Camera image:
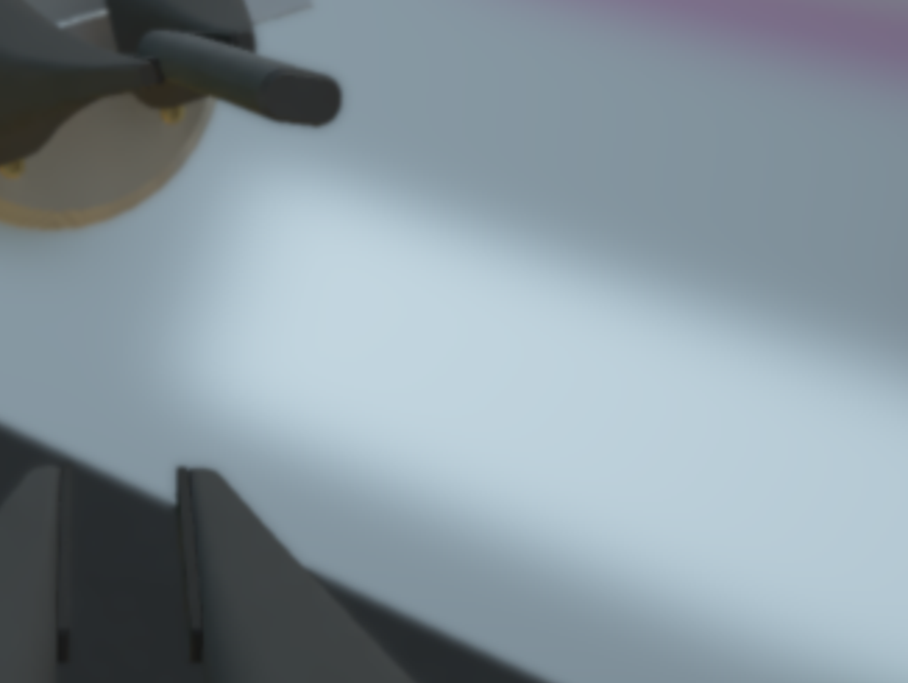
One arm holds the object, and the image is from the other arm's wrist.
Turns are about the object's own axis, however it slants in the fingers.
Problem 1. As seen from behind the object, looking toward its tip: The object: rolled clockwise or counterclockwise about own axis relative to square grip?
Counterclockwise
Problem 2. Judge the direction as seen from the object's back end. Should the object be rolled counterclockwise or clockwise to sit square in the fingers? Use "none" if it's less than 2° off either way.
Clockwise
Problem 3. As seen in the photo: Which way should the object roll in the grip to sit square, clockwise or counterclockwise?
Counterclockwise
